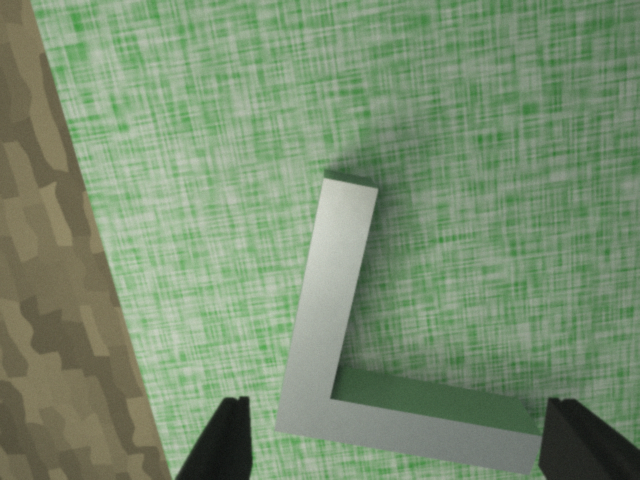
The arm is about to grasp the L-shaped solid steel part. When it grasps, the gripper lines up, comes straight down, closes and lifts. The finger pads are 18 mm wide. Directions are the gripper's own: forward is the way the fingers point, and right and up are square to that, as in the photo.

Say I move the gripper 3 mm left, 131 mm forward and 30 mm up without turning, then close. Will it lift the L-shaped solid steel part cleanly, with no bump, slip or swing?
No.

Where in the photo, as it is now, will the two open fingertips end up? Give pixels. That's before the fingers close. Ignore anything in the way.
(285, 193) and (419, 192)
